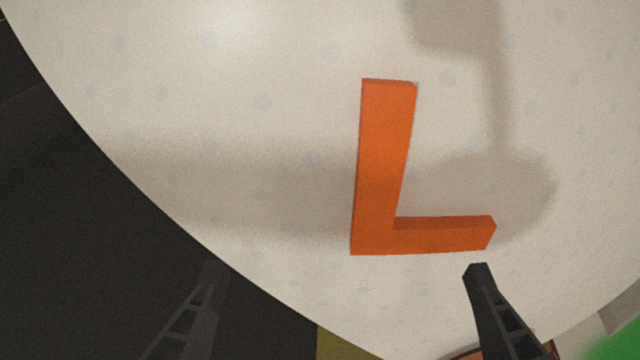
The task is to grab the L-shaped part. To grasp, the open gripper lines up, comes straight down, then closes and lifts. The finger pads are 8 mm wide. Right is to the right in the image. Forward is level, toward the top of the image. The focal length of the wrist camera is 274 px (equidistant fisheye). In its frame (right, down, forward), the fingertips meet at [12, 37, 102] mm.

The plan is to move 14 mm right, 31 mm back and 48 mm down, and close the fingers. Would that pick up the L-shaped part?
No
